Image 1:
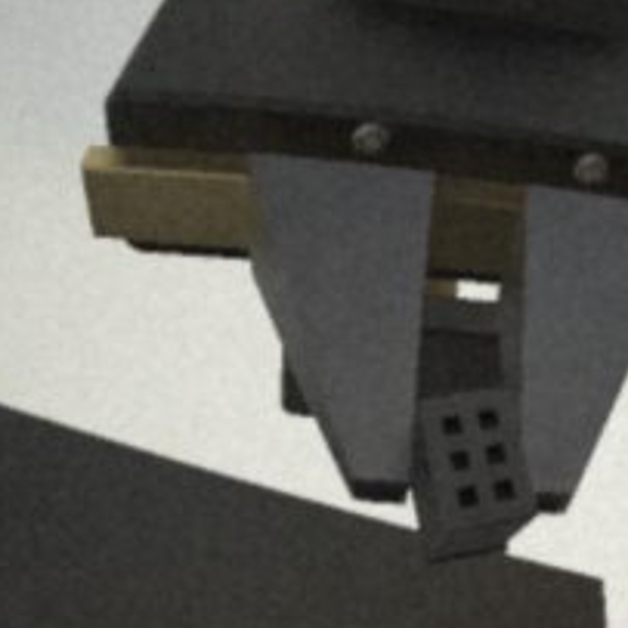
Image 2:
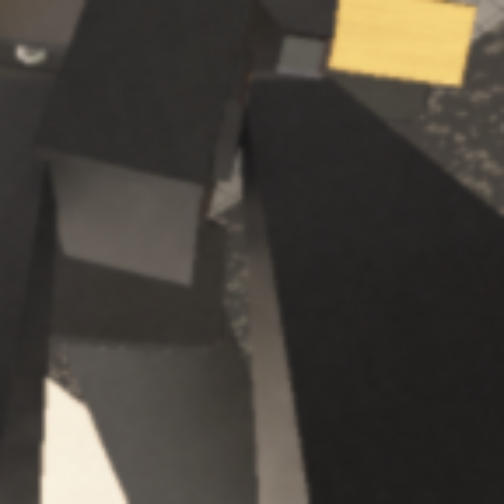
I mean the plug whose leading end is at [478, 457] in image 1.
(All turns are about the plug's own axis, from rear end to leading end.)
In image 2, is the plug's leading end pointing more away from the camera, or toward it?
Away
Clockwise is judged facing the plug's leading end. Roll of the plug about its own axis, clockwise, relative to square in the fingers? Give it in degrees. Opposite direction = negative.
-15
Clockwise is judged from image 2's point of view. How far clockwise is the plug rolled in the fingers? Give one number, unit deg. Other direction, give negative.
+15
